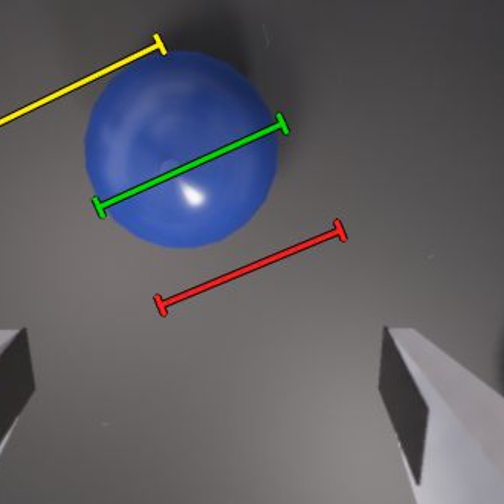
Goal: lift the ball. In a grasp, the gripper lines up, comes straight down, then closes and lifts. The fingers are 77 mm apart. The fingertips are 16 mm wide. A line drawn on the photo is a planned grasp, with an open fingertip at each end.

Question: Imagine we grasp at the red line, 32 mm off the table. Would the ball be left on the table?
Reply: Yes.
